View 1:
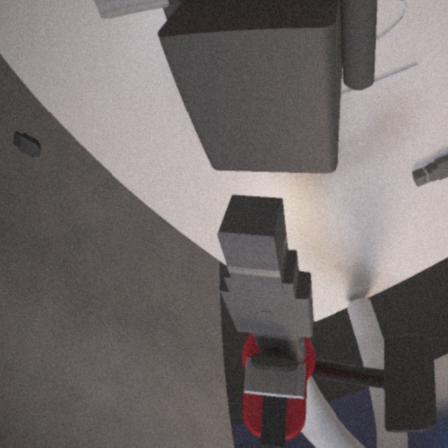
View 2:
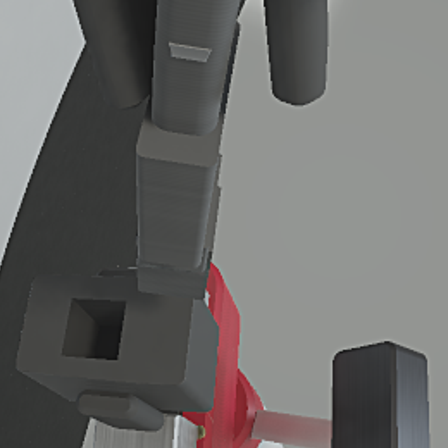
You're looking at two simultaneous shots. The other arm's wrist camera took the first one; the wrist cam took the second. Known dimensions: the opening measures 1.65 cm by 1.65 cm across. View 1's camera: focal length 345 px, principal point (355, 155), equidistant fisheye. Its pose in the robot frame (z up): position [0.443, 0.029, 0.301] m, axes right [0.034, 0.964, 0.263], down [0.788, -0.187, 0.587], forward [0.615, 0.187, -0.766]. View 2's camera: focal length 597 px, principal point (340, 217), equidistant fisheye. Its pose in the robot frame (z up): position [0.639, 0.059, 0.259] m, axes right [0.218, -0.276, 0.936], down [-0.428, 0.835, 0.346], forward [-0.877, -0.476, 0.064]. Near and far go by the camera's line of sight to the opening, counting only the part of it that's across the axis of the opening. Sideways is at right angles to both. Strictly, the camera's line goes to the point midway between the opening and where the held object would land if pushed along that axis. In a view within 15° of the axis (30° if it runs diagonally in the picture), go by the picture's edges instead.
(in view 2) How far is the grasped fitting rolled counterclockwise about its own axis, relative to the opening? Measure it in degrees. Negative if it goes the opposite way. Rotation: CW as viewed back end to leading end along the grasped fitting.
0

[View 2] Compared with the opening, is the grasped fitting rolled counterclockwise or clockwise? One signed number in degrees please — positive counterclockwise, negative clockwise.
0

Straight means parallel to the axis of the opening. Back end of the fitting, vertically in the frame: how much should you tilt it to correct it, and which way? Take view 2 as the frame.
2°, down

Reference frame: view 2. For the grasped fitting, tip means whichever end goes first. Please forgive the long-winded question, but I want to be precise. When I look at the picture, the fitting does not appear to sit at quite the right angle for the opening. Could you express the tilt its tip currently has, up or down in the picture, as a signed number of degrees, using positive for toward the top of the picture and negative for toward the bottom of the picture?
-2°

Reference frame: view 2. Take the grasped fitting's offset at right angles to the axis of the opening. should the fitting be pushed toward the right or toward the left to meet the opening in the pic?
toward the left

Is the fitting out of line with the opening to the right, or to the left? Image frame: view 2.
right

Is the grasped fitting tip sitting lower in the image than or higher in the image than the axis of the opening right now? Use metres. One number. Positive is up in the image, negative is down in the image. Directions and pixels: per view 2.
0.0094
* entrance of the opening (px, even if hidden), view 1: (290, 91)
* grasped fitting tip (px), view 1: (250, 214)
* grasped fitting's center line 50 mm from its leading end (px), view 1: (271, 308)
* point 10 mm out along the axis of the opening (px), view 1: (293, 118)
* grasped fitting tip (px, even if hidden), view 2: (175, 267)
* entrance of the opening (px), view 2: (93, 328)
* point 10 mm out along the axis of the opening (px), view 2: (79, 315)
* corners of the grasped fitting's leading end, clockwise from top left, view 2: (150, 236), (209, 245), (202, 300), (140, 291)
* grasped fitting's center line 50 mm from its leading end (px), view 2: (187, 131)
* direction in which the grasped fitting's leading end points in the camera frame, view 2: [-0.27, 0.51, 0.82]
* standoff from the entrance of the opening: 0.0190 m
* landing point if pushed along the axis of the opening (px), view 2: (193, 298)
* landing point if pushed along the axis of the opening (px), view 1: (232, 171)

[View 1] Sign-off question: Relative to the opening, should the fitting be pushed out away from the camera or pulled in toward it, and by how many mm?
Out away from the camera, 21.7 mm

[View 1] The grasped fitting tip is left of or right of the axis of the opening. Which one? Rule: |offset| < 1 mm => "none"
left

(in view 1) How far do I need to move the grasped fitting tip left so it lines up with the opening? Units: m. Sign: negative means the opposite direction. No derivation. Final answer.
-0.0183
